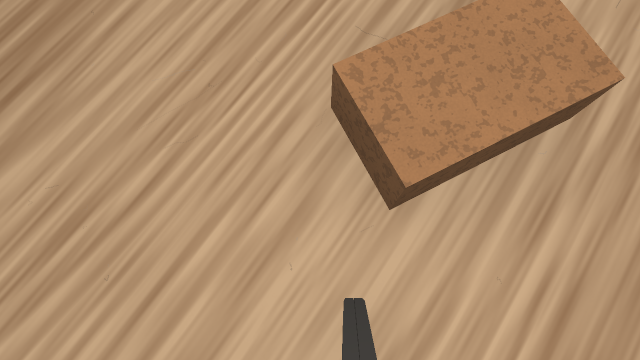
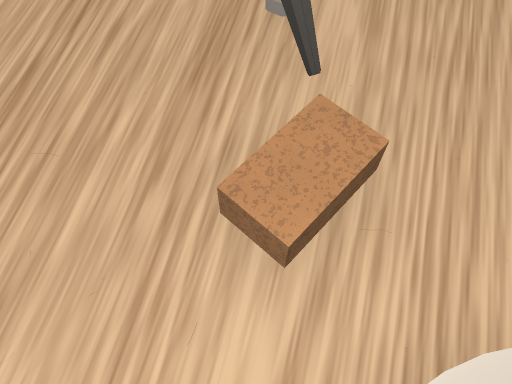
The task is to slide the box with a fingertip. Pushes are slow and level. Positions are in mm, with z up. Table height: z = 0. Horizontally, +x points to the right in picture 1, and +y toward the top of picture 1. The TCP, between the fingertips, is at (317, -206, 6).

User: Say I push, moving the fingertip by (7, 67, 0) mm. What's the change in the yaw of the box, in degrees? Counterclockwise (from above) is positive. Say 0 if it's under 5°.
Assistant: -18

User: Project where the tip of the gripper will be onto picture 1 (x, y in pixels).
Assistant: (366, 113)

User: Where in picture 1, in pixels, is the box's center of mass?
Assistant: (462, 94)

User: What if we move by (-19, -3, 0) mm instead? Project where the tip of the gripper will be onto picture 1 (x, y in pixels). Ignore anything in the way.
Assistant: (293, 313)

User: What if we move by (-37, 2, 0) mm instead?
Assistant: (238, 296)

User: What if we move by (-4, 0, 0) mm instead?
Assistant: (341, 303)

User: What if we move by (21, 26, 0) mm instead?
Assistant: (413, 222)
